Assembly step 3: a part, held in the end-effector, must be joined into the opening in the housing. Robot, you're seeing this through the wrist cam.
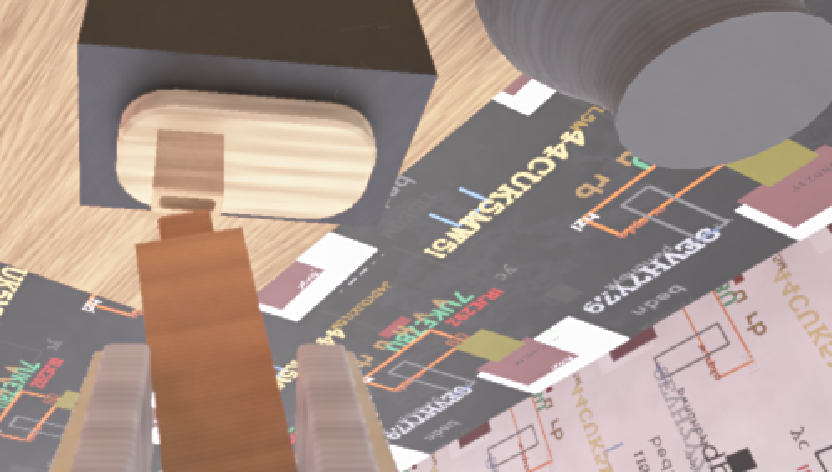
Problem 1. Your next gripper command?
Swing the part's back end 11 degrees left and 8 degrees closer to the camera, pivoting on its tip. Roll it 7 degrees clockwise, as seen from its back end. Shift the part 0.0042 m farther from the camera. Then guide it straight in.

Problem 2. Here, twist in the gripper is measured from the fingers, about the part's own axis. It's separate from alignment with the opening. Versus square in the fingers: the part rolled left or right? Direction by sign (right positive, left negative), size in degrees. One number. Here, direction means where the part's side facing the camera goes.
+1

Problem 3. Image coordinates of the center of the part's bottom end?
(183, 216)

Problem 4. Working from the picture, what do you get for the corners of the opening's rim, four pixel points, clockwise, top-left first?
(159, 194), (216, 199), (214, 212), (157, 208)

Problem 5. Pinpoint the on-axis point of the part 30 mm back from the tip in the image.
(215, 398)

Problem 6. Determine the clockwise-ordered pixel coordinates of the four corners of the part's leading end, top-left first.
(158, 216), (208, 208), (208, 216), (159, 224)

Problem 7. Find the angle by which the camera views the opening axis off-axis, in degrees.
51 degrees

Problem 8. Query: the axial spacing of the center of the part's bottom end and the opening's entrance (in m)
0.0062 m

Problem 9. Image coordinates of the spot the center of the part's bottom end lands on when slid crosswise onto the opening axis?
(185, 231)

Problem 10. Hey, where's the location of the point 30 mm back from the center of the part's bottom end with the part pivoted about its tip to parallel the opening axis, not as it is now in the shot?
(174, 389)

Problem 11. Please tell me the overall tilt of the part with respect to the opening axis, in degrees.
14 degrees
